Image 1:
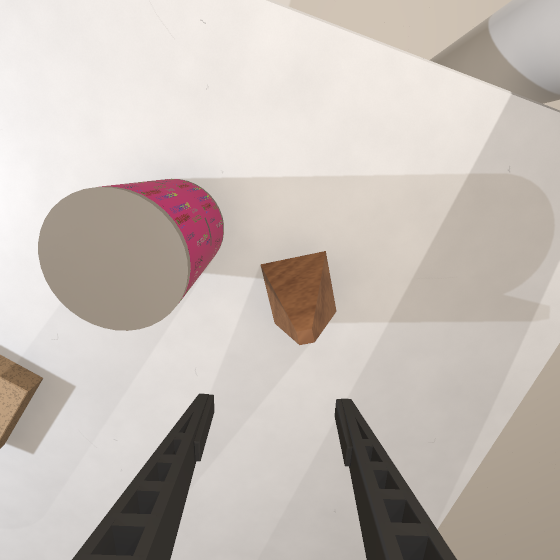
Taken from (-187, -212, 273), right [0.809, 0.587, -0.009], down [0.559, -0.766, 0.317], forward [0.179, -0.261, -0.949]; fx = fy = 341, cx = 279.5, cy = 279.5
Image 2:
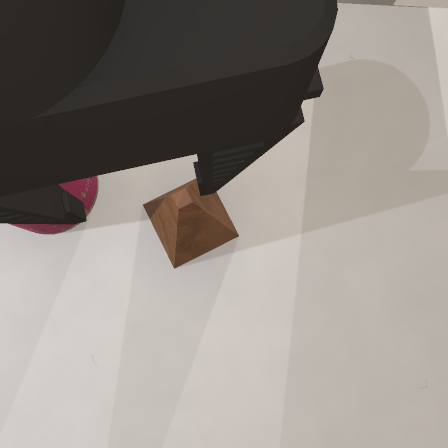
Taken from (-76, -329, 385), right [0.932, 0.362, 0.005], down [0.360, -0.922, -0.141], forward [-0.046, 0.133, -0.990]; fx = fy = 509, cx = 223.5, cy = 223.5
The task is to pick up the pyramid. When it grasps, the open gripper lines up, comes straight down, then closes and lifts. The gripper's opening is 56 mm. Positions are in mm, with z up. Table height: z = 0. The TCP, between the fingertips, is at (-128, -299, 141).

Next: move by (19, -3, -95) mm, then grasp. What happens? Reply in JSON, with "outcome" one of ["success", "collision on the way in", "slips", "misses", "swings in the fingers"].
{"outcome": "slips"}
